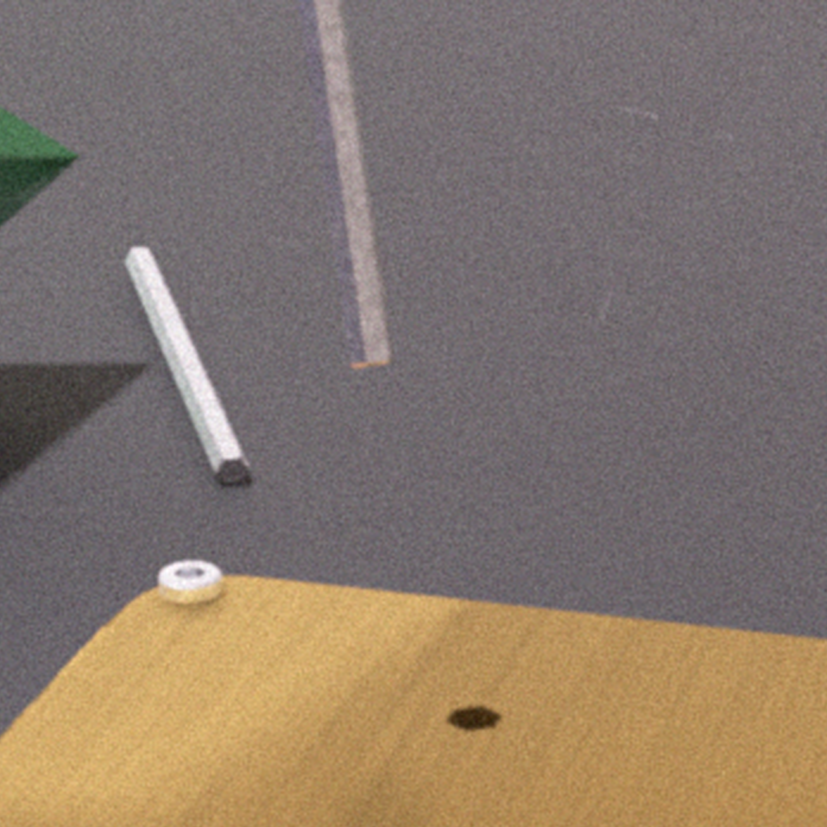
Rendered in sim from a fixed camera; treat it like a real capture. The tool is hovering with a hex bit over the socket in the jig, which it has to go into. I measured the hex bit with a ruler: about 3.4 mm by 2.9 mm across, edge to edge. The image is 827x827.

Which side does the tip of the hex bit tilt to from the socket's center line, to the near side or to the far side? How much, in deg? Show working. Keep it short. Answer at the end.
If it were straight, the hex bit would be seen about 70° from end-on
It's seen about 90° from end-on
Its top leans 90 - 70 = 20° to the far side, so its tip points to the near side
Answer: 20° to the near side
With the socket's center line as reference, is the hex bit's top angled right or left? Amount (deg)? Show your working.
Tip at [372, 365]
20 mm back along its center line: [333, 89]
If it were straight, that would be at [364, 96]
The difference has a component of 33.6 px left
At about 14.21 px/mm, that's 33.6 / 14.21 = 2.4 mm
Its top leans asin(2.4 / 20) = 7° that way, so its tip points right
Answer: 7° left
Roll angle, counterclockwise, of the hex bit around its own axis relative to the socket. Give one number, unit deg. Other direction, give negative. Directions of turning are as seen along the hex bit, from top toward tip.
6
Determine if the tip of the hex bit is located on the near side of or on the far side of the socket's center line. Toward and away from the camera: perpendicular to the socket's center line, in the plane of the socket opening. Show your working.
Tip at [372, 365], socket at [474, 718]
Gap along the axis ≈ 18.5 mm
Pushed straight in, it lands at [379, 595]
Its miss has a component of 125.0 px to the far side
Scale that way ≈ 5.85 px/mm
Offset = 125.0 / 5.85 = 21.4 mm
Answer: Far side
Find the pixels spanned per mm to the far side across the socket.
6.4
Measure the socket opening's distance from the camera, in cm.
21.1 cm
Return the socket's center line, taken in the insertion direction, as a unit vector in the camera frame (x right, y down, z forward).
[-0.05, 0.89, 0.44]
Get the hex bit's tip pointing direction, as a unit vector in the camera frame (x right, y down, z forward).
[0.12, 0.98, 0.13]
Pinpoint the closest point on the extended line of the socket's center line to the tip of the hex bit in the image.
[470, 473]
